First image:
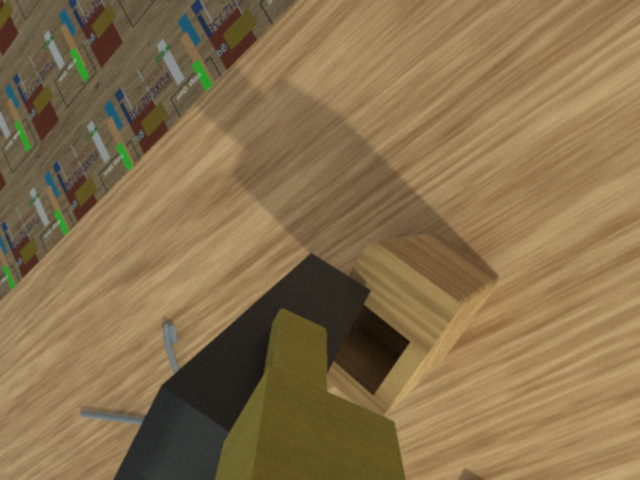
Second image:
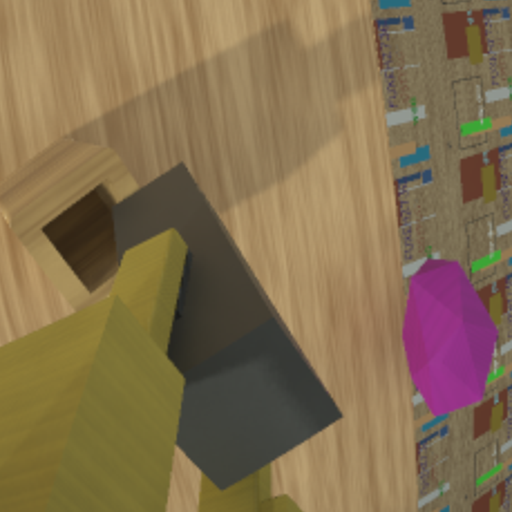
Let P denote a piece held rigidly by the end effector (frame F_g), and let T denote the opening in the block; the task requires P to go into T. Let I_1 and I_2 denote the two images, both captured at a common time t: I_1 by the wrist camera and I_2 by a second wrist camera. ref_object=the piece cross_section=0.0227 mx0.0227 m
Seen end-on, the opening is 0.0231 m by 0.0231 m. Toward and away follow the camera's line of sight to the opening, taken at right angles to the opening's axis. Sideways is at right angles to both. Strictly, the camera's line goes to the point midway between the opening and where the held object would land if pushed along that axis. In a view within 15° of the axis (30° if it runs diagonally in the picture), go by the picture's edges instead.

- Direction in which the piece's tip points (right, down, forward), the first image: [0.25, -0.22, 0.94]
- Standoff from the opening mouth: 5 mm
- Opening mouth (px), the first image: x=363, y=346
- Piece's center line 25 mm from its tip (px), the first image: x=302, y=327
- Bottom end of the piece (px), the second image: x=169, y=217
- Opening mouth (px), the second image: x=99, y=236

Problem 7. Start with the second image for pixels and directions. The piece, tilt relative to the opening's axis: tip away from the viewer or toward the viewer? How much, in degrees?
7° away

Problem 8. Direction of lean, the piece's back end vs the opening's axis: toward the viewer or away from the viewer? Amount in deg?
7° toward
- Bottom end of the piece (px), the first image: x=324, y=299
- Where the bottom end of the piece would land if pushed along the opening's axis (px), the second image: x=163, y=214
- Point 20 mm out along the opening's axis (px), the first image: x=335, y=361
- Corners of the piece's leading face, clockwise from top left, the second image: x=112, y=206, x=182, y=161, x=225, y=226, x=157, y=270
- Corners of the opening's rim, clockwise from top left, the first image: x=354, y=296, x=410, y=341, x=373, y=395, x=320, y=350

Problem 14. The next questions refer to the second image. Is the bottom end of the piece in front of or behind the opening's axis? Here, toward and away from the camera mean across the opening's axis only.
Behind

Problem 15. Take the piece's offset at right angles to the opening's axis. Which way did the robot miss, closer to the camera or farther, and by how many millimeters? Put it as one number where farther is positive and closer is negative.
+13 mm
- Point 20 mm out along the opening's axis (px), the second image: x=119, y=251
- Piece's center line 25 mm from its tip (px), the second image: x=182, y=251
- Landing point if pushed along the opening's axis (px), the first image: x=331, y=296

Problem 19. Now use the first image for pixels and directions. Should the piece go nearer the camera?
Yes

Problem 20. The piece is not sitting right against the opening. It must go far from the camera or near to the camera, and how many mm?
Near to the camera, by 4 mm.
